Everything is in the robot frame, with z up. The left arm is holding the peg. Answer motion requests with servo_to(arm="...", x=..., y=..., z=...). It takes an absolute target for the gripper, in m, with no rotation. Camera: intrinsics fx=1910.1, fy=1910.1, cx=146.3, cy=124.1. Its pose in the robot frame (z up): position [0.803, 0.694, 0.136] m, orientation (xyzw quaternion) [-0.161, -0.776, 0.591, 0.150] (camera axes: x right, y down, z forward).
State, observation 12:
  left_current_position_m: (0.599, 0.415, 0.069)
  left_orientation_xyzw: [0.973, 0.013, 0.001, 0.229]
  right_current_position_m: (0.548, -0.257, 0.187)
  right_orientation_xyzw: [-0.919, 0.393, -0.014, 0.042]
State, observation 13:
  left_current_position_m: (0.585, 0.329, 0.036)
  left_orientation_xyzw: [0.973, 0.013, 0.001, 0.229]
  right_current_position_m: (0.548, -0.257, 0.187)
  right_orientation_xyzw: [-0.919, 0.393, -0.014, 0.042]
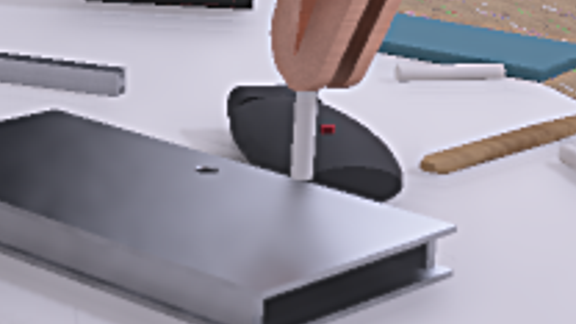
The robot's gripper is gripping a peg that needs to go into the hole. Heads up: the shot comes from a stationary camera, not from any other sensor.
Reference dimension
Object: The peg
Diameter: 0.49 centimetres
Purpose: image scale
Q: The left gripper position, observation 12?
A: (0.599, 0.415, 0.069)
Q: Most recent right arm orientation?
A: [-0.919, 0.393, -0.014, 0.042]
